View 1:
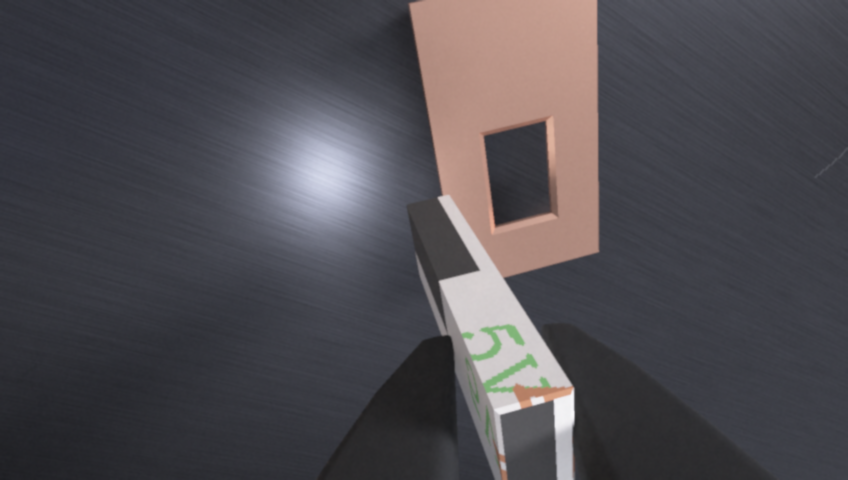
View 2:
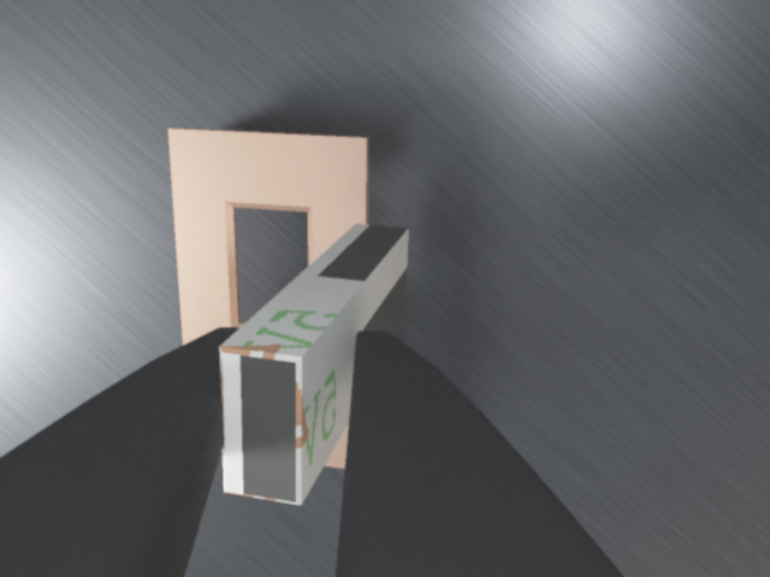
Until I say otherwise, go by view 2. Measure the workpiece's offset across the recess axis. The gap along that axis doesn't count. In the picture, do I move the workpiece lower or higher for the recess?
Move it lower in the picture.

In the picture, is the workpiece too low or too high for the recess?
It's too high in the picture.

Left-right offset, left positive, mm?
-25.6 mm
